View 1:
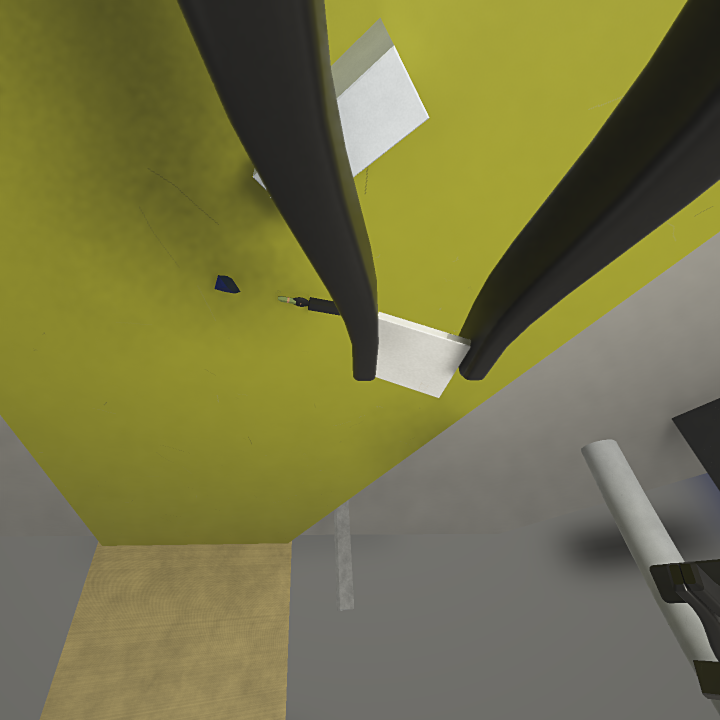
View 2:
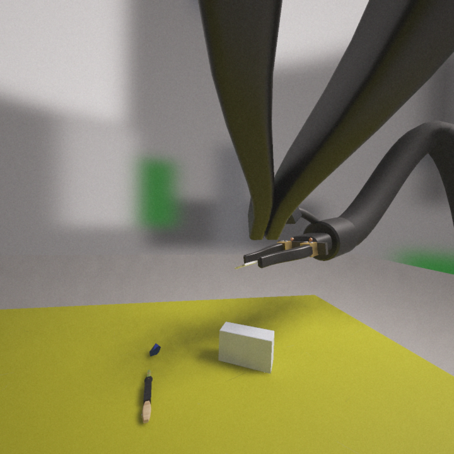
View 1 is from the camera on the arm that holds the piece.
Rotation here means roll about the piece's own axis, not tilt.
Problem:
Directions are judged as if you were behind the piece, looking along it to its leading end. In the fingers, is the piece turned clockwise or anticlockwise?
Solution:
Clockwise
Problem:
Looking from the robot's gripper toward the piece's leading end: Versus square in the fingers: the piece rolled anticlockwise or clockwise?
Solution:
Clockwise
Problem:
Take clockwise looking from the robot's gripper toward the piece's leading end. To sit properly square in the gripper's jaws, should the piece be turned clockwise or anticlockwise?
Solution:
Anticlockwise
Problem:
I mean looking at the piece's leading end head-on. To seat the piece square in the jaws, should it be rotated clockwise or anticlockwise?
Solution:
Clockwise
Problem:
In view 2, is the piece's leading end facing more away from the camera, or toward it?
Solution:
Toward
